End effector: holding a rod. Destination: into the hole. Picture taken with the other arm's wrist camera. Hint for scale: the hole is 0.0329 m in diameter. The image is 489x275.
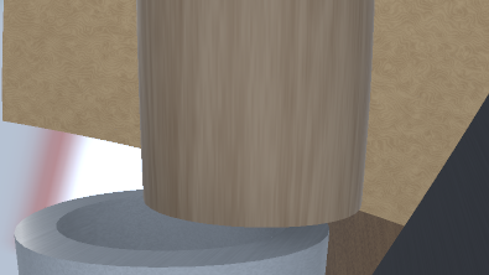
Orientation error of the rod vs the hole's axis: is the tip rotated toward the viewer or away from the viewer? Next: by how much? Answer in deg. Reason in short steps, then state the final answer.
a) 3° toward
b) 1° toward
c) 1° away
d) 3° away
If it were straight, the rod would be seen about 79° from end-on
It's seen about 76° from end-on
Its tail end leans 79 - 76 = 3° toward the viewer, so its tip points away from the viewer
So: d

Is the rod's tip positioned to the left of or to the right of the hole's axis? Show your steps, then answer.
Tip at [252, 194], hole at [171, 216]
Gap along the axis ≈ 3.2 mm
Pushed straight in, it lands at [251, 216]
Its miss has a component of 80.1 px to the right
Scale that way ≈ 6.98 px/mm
Offset = 80.1 / 6.98 = 11.5 mm
So: Right

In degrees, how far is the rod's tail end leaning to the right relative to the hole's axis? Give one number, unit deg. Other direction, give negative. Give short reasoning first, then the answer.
Tip at [252, 194]
20 mm back along its center line: [255, 55]
If it were straight, that would be at [257, 55]
The difference has a component of 3.3 px to the left
At about 7.43 px/mm, that's 3.3 / 7.43 = 0.4 mm
Its tail end leans asin(0.4 / 20) = 1° that way, so its tip points to the right
So: -1

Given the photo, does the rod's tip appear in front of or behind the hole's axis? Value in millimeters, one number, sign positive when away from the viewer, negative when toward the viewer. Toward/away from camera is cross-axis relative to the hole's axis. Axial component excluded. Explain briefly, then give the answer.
Tip at [252, 194], hole at [171, 216]
Gap along the axis ≈ 3.2 mm
Pushed straight in, it lands at [251, 216]
Its miss has a component of 2.0 px away from the viewer
Scale that way ≈ 1.62 px/mm
Offset = 2.0 / 1.62 = 1.2 mm
So: 1.2
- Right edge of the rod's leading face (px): [357, 197]
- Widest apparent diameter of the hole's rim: 231 px
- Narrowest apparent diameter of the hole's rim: 56 px
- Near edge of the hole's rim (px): [161, 250]
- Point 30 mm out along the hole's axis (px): [172, 5]
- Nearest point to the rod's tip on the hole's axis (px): [171, 194]
